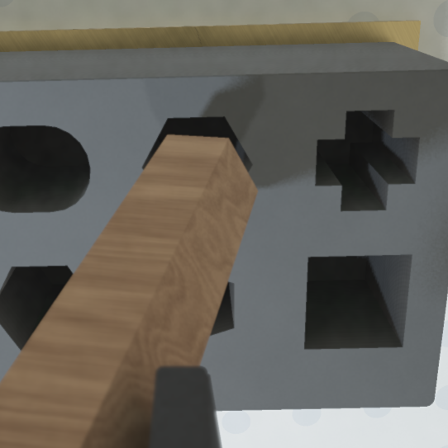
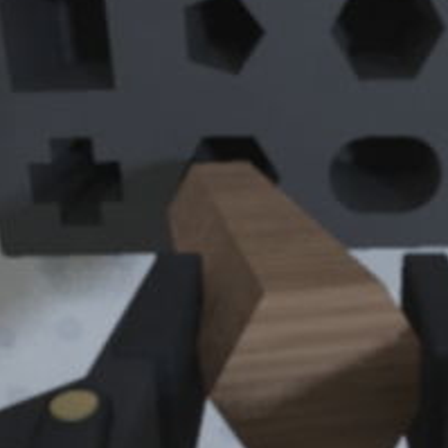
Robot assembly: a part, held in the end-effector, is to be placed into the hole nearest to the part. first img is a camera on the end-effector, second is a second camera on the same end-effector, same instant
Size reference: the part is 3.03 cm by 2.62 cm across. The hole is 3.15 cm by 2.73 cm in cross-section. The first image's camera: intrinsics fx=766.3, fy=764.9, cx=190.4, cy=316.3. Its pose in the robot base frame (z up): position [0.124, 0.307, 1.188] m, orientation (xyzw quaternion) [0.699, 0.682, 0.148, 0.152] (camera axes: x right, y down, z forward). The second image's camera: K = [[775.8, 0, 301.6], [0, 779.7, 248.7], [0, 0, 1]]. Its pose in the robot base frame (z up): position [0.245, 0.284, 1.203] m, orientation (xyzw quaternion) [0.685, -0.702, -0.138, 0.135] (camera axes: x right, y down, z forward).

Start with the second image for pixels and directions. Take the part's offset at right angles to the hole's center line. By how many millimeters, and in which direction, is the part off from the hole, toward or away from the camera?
1 mm away from the camera
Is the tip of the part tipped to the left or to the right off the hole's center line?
left
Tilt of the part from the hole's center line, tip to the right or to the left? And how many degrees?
9 degrees left
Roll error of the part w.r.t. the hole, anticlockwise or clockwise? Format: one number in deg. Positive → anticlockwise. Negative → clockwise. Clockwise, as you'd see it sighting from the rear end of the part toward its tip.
-1
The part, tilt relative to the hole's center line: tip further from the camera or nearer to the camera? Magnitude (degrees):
12 degrees further
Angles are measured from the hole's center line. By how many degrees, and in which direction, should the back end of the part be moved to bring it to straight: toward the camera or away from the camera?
12°, away from the camera
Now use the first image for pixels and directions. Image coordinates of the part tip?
(198, 186)
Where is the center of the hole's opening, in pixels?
(197, 166)
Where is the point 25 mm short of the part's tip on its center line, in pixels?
(176, 230)
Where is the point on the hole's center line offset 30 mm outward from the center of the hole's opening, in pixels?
(198, 194)
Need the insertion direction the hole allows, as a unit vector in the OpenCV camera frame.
[0.00, -0.42, 0.91]
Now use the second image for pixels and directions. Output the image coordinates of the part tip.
(222, 209)
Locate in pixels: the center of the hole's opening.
(230, 179)
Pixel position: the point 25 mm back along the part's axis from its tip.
(233, 228)
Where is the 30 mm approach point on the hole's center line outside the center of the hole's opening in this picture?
(221, 211)
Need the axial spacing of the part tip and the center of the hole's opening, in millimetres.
26
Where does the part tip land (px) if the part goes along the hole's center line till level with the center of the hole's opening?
(230, 182)
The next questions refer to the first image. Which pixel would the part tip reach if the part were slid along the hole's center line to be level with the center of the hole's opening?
(197, 162)
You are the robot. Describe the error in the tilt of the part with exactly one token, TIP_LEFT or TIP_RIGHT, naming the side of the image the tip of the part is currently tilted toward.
TIP_RIGHT
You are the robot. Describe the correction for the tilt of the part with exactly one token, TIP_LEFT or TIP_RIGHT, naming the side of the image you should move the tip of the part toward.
TIP_LEFT
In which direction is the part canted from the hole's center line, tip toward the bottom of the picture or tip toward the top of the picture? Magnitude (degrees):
8 degrees up
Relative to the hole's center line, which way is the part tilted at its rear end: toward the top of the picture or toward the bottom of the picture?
down
